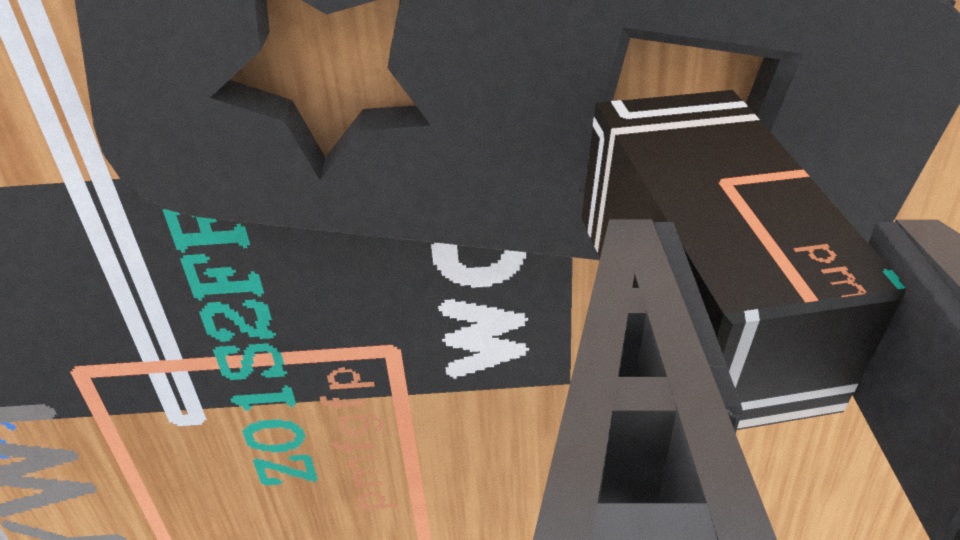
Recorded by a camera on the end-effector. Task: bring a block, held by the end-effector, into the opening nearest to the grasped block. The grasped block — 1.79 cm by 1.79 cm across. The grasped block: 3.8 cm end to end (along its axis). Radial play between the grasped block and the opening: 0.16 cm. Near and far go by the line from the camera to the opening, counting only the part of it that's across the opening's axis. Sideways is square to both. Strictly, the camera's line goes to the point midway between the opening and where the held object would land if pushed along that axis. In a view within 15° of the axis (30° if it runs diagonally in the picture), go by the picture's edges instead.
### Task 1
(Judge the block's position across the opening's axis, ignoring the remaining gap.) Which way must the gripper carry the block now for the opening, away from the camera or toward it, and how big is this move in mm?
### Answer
Away from the camera, 3.5 mm.
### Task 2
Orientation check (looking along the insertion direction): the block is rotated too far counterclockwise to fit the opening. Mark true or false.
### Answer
True
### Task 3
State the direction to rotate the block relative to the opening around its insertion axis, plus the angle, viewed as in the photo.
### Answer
clockwise, 9°
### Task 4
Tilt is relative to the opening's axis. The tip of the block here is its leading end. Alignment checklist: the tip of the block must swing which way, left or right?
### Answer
right
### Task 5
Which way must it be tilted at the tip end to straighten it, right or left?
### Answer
right
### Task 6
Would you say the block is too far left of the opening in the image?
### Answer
Yes
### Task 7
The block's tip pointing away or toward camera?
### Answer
toward
